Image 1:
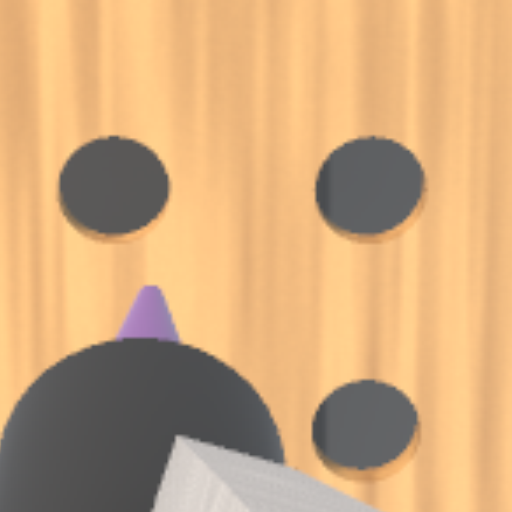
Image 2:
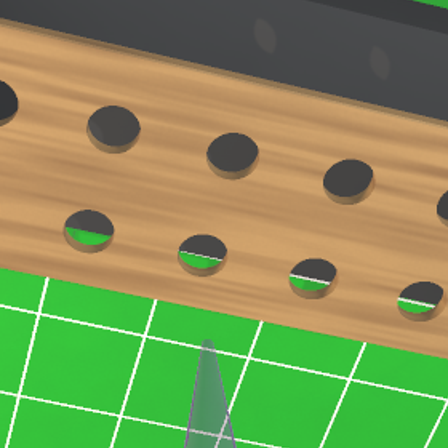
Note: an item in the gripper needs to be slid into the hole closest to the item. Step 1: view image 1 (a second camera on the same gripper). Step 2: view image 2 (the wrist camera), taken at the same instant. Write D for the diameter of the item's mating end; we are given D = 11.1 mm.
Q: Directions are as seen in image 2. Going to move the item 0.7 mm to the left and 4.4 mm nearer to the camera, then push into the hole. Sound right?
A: No. That move goes the wrong way. Shift the item 0.7 mm to the left and 4.4 mm further from the camera. Then push it straight in.
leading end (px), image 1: (150, 297)
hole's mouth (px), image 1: (113, 190)
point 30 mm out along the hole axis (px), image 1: (101, 280)
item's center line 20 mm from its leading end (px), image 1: (146, 380)
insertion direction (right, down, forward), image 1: [-0.02, -0.19, 0.98]
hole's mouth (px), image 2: (202, 255)
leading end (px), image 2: (207, 343)
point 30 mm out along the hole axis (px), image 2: (204, 340)
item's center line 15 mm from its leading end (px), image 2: (208, 398)
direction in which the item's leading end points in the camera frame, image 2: [0.00, -0.42, 0.91]
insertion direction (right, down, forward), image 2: [0.00, -0.42, 0.91]
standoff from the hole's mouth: 36.3 mm
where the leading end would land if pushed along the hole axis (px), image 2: (205, 239)
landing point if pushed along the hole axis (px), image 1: (156, 185)
